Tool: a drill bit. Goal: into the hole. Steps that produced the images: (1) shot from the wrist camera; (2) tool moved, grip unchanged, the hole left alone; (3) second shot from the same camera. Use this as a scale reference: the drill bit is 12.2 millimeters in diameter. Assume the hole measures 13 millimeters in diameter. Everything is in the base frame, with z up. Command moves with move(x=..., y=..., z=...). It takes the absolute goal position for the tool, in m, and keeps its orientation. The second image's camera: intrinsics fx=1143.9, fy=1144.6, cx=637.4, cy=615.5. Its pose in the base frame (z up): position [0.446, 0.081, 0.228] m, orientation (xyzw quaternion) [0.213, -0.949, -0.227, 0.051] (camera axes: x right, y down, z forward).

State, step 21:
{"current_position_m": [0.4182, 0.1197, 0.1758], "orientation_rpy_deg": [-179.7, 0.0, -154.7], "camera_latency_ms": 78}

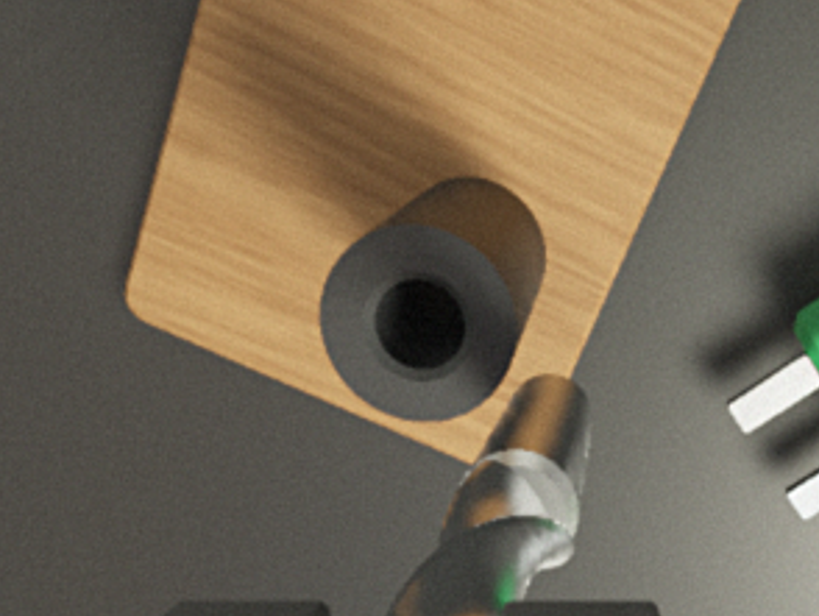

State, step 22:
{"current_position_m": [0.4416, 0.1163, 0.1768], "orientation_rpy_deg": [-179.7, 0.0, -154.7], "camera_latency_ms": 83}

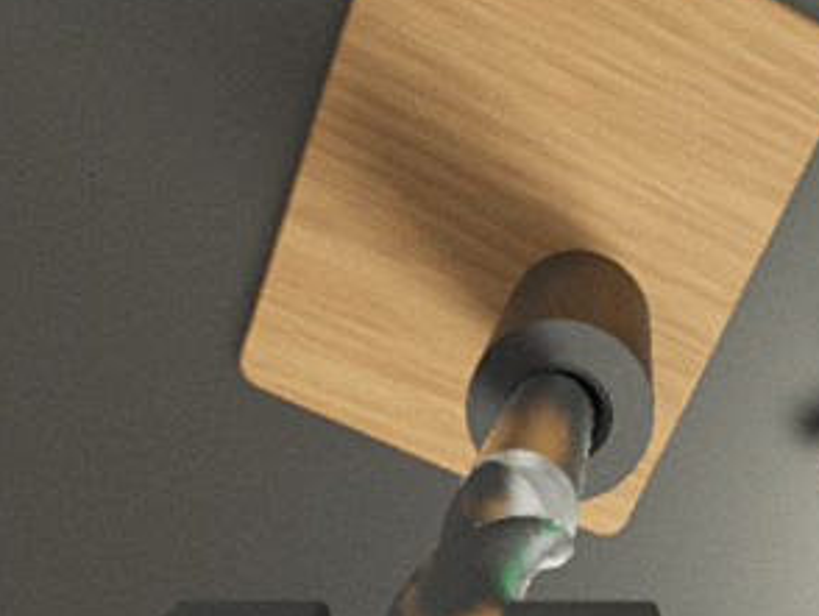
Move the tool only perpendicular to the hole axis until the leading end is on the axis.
move(x=0.4400, y=0.1173, z=0.1768)

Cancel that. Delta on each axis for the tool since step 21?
[0.0234, -0.0034, 0.0010]

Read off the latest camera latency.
83 ms

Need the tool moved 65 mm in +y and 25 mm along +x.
move(x=0.4666, y=0.1813, z=0.1768)
